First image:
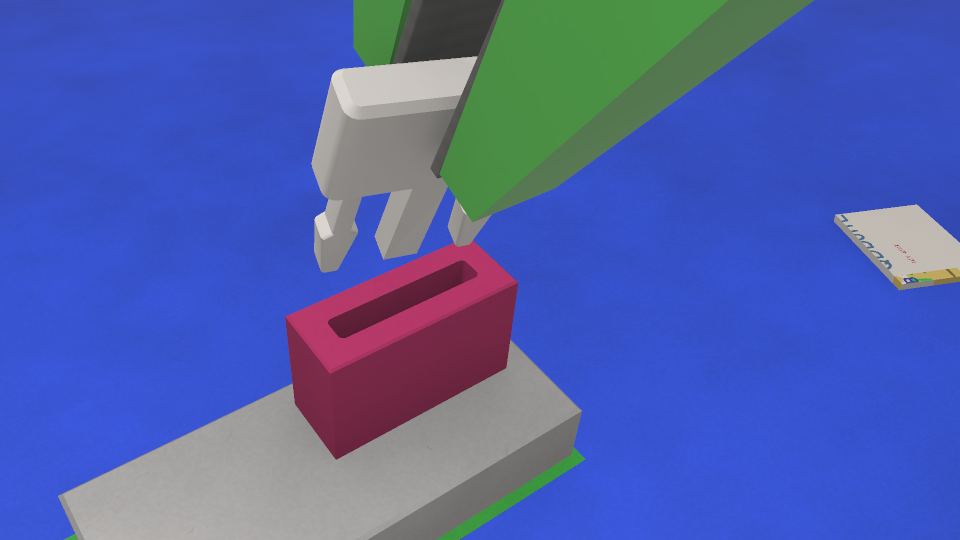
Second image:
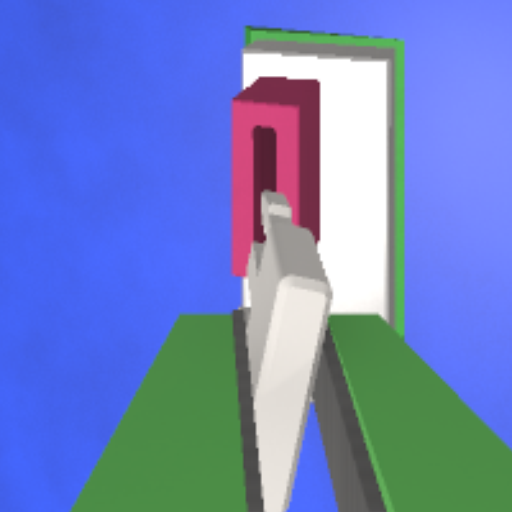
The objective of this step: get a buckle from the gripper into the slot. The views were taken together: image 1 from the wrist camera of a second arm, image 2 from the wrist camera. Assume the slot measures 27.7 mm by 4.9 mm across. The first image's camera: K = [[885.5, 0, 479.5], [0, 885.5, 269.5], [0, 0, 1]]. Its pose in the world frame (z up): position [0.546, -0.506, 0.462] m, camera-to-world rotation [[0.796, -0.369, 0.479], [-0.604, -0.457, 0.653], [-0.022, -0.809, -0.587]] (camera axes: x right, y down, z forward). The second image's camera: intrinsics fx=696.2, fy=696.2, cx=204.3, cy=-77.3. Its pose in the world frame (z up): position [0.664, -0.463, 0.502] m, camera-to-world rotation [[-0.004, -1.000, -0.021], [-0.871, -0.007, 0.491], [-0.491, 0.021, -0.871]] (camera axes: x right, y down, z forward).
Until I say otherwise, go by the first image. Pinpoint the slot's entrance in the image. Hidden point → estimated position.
(405, 297)
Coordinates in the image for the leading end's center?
(394, 246)
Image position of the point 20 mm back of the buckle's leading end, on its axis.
(427, 168)
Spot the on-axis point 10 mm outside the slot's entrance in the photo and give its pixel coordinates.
(406, 253)
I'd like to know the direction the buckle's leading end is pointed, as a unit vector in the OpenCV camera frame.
[-0.29, 0.49, 0.82]
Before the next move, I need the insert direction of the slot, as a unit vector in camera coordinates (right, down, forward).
[-0.07, 0.73, 0.68]
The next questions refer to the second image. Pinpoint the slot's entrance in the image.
(264, 193)
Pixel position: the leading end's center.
(260, 257)
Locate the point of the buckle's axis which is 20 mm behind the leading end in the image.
(270, 319)
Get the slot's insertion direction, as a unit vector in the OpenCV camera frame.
[0.35, -0.02, 0.94]
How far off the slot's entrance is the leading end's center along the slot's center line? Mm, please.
17 mm
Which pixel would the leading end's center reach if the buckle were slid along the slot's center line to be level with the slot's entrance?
(282, 218)
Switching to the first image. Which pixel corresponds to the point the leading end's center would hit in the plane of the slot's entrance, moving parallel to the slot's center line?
(394, 322)
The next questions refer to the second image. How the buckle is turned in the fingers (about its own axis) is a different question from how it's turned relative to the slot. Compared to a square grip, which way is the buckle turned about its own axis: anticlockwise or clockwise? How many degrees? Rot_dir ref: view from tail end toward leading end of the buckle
12° clockwise
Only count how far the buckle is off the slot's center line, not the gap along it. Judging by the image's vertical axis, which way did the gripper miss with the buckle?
Down
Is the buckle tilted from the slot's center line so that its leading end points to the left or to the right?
Left
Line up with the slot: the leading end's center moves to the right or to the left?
Left
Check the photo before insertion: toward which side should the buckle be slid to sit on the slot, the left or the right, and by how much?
The left, 4 mm
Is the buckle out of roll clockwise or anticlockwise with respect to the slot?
Clockwise
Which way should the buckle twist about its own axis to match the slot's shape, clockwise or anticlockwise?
Anticlockwise
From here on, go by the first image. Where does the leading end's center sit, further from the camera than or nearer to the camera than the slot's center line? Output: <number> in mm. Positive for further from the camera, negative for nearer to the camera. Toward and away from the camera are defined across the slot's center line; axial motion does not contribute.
-6
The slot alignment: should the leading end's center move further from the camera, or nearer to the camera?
Further
